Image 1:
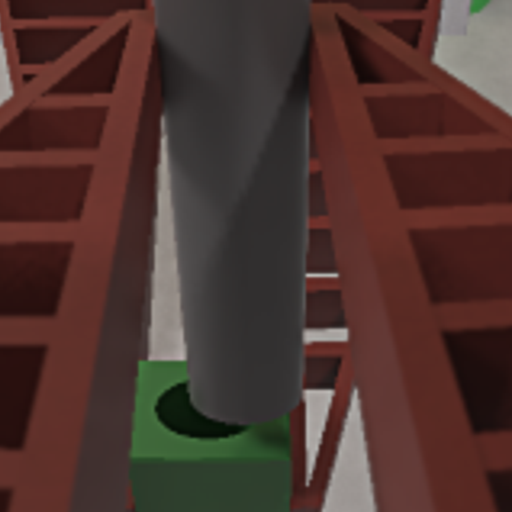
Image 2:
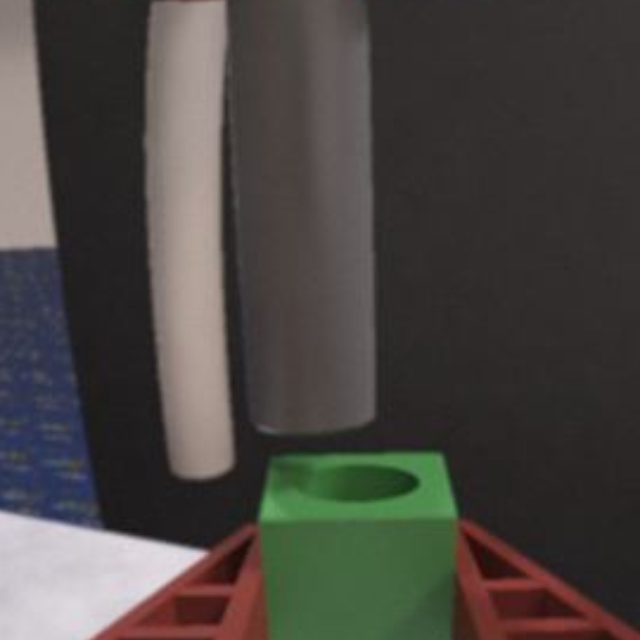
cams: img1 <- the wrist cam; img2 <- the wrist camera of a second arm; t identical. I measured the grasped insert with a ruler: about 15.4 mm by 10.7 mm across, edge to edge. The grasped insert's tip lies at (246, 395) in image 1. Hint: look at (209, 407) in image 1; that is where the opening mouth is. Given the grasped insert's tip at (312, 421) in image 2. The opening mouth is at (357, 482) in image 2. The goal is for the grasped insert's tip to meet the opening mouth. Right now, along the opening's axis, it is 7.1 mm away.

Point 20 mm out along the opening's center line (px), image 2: (353, 325)

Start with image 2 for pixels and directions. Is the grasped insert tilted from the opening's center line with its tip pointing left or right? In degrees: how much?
0°
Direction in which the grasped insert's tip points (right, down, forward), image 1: [0.04, 0.80, 0.60]

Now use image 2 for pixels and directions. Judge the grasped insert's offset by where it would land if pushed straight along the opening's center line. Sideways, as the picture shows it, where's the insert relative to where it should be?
Too far left

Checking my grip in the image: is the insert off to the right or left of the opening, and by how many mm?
Left, 5.2 mm

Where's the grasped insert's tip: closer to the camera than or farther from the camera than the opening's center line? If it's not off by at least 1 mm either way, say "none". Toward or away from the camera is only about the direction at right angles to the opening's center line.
Farther
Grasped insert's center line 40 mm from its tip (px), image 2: (299, 90)
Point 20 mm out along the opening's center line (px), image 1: (203, 319)
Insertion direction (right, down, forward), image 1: [0.04, 0.80, 0.60]
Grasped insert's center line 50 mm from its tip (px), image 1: (236, 113)
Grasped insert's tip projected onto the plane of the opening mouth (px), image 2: (315, 473)
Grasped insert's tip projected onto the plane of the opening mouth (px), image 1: (247, 424)

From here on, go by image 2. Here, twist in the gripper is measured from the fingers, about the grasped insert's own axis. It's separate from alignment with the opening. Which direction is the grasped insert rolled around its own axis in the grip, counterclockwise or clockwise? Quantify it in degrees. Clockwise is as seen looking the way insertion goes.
0°
